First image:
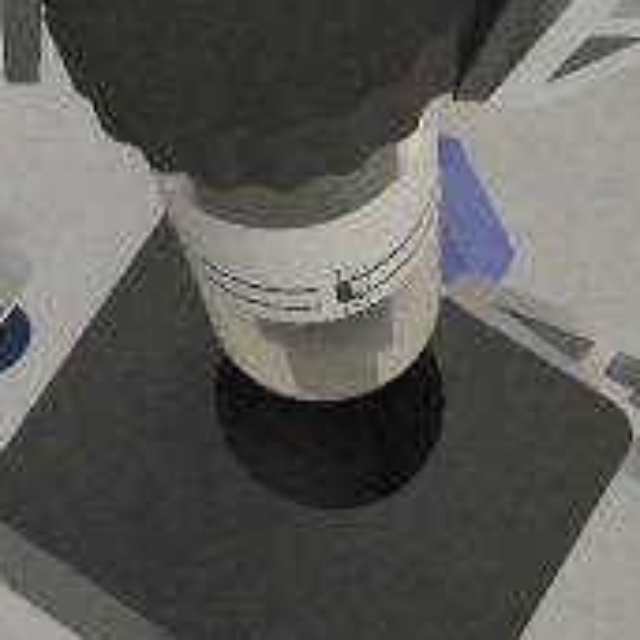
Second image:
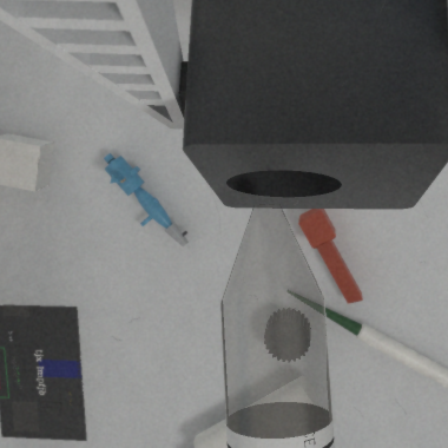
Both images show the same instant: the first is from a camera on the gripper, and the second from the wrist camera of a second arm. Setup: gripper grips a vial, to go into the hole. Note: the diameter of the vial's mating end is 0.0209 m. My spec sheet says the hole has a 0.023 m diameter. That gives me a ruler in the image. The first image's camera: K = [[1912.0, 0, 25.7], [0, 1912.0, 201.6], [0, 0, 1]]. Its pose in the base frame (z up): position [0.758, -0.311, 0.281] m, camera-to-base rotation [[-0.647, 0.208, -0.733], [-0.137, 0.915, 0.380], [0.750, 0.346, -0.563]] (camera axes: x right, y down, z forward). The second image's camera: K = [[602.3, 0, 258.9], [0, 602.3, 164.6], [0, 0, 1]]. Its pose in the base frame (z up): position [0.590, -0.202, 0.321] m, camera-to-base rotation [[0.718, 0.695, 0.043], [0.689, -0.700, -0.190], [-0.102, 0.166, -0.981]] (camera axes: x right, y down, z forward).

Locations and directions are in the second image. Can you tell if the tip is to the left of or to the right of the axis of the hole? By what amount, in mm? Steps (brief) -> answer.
Tip at x=266, y=204, hole at x=283, y=185
Gap along the axis ≈ 3.6 mm
Pushed straight in, it lands at x=267, y=187
Its miss has a component of 16.5 px left
Scale that way ≈ 4.95 px/mm
Offset = 16.5 / 4.95 = 3.3 mm
Answer: Left, 3.3 mm
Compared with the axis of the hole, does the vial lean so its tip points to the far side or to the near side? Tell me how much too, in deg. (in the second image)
Near side, 11°
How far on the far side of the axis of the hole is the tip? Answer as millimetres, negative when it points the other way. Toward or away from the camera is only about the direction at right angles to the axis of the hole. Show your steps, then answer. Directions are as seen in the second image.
The second image: tip at x=266, y=204, hole at x=283, y=185
The first image: tip at x=334, y=347, hole at x=329, y=395
Let g be the gap along the axis, d the offset away from the second image's camera, and s the offset to the right in the second image
s ≈ -3.3 mm
In the second image it looks 4.0 mm out along the axis: 0.97 g + 0.23 d = 4.0
In the first image it looks -2.2 mm across the axis (right is positive): -1.0 d - 0.06 s = -2.2
Solving: g = 3.6 mm, d = 2.4 mm
Answer: 2.4
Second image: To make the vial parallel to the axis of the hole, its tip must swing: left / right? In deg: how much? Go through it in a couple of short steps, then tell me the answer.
Tip at x=266, y=204
30 mm back along its center line: x=275, y=355
If it were straight, that would be at x=263, y=360
The difference has a component of 12.2 px right
At about 5.16 px/mm, that's 12.2 / 5.16 = 2.4 mm
Its rear end leans asin(2.4 / 30) = 5° that way, so its tip points left
Answer: Right, 5°
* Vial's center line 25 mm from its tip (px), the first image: x=318, y=266
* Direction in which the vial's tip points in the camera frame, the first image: [0.21, 0.35, 0.91]
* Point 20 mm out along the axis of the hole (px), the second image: x=282, y=286
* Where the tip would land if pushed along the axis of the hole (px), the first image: x=329, y=355
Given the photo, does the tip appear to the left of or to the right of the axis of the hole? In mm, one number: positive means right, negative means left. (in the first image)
0.2
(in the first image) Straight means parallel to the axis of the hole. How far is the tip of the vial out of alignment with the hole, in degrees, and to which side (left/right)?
11 degrees, right
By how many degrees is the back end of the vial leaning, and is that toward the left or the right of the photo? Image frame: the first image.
11°, toward the left.
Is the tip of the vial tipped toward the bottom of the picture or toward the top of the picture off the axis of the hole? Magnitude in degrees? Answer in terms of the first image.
Down, 3°
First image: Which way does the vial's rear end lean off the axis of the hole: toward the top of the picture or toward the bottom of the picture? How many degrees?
Up, 3°
